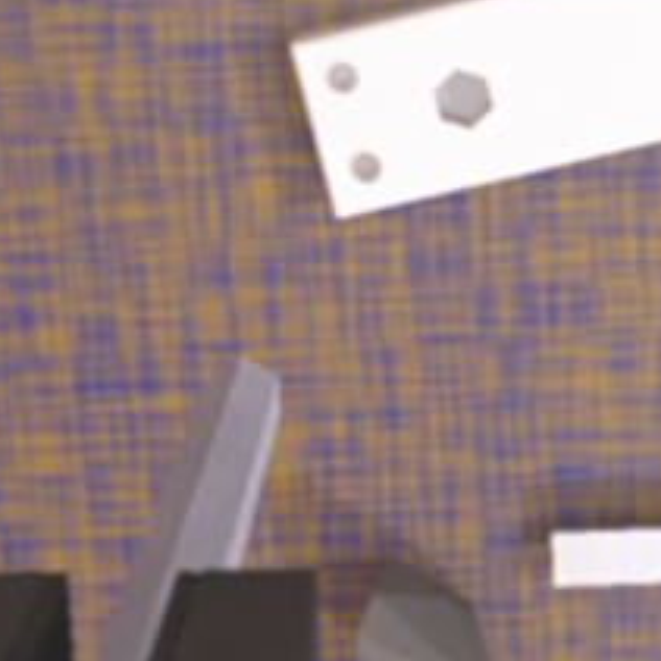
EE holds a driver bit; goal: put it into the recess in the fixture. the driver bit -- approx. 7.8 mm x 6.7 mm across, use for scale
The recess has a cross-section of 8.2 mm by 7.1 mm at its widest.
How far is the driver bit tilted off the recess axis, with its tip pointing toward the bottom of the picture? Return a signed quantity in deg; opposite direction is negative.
0

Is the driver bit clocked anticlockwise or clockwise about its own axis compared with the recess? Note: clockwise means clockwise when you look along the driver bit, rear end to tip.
clockwise

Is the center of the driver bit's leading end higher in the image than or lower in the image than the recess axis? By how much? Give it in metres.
lower, 0.0167 m

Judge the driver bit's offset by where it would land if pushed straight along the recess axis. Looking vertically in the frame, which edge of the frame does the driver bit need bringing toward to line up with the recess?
The top edge

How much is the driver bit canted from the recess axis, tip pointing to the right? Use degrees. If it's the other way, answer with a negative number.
0

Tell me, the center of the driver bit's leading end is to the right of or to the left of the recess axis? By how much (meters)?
left, 0.0210 m

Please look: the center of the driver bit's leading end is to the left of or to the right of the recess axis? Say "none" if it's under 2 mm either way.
left
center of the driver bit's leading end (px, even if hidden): (244, 394)
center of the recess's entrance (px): (463, 99)
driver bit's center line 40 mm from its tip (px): (195, 544)
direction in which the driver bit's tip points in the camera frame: [0.00, -0.28, 0.96]

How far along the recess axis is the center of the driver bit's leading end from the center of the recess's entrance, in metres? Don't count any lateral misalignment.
Hard to tell from nearly end-on: roughly 0.0490 to 0.0770 m. A side view would settle it.
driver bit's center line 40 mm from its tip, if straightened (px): (195, 544)
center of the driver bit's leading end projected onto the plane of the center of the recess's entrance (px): (298, 230)
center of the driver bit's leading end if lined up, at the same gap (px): (463, 223)
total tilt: 0°
